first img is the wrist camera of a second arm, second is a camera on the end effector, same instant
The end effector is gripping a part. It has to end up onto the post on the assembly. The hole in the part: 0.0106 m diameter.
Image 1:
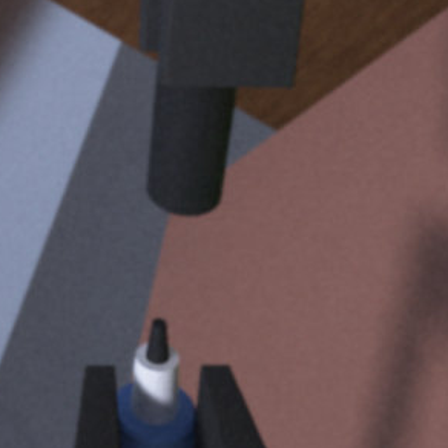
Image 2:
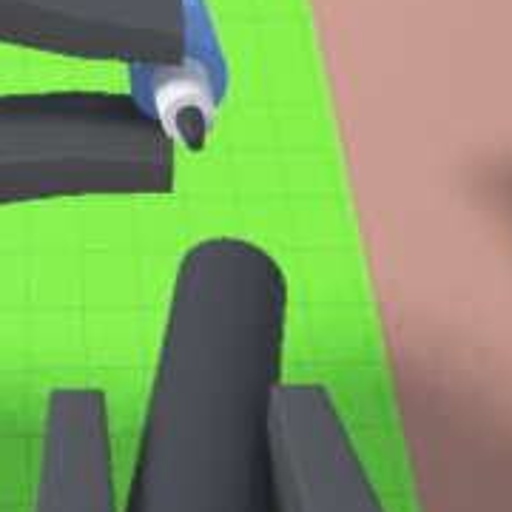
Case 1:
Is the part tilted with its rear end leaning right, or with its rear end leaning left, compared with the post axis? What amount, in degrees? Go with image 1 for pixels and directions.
Right, 2°

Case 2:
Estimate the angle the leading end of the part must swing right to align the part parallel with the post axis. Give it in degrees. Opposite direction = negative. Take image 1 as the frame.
+2

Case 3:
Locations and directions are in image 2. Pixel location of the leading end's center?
[231, 284]

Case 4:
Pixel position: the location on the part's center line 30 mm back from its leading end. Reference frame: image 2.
[203, 475]

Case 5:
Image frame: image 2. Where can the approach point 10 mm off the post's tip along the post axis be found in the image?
[206, 186]

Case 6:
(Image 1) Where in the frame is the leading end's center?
[183, 191]

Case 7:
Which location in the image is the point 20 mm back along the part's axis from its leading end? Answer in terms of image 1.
[194, 99]

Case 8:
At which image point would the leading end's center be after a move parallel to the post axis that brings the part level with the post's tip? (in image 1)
[175, 319]

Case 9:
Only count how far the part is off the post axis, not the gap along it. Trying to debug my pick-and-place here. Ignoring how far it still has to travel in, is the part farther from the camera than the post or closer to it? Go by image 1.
Farther

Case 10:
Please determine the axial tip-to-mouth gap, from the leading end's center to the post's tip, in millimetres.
26 mm

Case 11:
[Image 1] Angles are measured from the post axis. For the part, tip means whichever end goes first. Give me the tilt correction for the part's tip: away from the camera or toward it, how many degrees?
Toward the camera, 16°

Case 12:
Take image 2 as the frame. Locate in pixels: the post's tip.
[196, 144]

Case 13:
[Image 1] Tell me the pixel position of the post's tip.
[159, 322]

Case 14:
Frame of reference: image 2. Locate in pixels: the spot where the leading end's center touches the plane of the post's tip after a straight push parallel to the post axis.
[200, 164]

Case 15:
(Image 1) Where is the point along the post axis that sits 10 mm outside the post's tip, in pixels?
[162, 272]

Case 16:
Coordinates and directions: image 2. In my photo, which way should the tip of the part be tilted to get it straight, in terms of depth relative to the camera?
Toward the camera

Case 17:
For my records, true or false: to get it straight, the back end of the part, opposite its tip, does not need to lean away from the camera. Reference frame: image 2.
False
